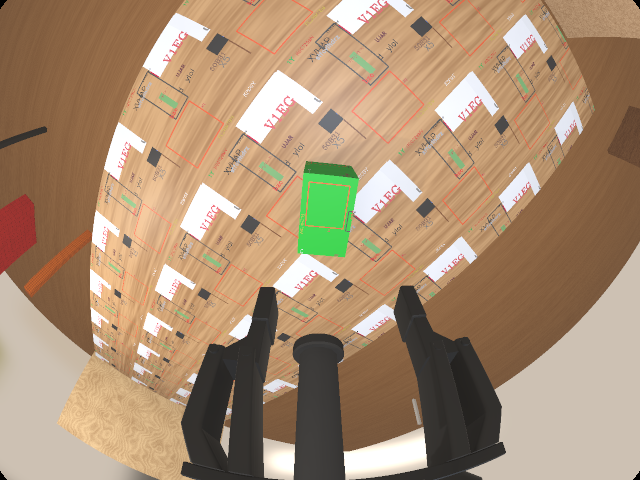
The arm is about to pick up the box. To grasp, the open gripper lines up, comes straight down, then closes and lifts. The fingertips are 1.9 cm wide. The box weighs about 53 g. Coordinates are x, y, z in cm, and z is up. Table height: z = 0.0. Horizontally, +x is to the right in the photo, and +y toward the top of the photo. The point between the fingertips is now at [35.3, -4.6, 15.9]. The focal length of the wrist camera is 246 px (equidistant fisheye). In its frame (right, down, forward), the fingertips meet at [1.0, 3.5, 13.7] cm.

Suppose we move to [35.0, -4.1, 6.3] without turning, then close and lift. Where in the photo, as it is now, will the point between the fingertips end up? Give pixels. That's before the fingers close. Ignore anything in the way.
[328, 222]

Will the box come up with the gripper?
No.
